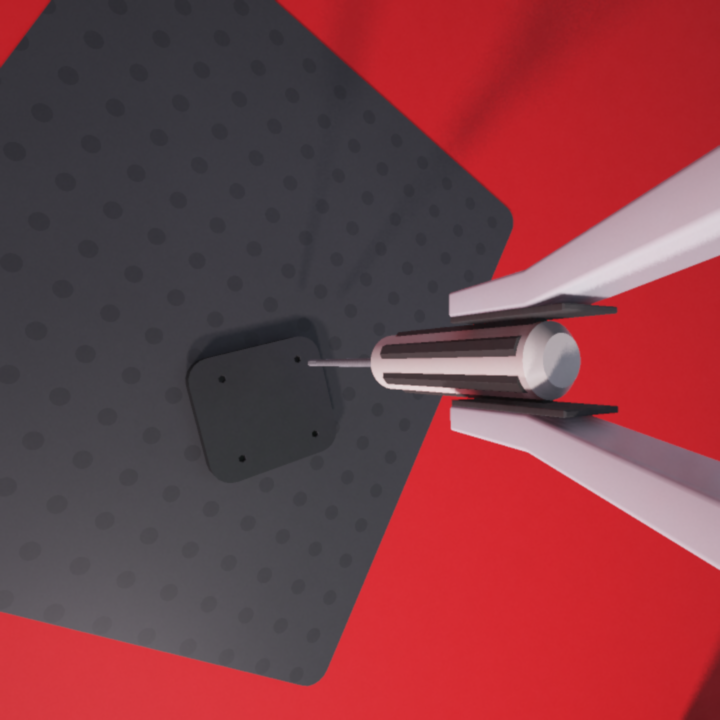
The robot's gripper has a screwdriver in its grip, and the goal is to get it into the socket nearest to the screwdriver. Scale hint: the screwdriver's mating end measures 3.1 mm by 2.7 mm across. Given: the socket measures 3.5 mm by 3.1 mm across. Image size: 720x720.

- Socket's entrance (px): x=297, y=359
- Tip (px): x=310, y=362
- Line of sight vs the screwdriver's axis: 23°
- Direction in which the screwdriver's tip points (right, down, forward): [-0.48, 0.01, 0.88]
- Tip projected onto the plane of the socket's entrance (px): x=293, y=362

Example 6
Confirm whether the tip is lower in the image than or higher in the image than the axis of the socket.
Lower

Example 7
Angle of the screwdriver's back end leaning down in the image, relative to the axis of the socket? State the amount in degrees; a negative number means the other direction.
0

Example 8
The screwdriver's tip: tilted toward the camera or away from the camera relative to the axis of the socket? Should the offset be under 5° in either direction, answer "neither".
neither

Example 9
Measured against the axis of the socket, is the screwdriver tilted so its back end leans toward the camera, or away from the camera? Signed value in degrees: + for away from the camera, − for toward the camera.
1

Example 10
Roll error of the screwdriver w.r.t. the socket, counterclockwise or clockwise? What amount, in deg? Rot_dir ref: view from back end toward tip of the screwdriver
Can't tell exactly from this view: probably between 50° clockwise and 9° clockwise. A closer look or another angle would help.
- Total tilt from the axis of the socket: 1°
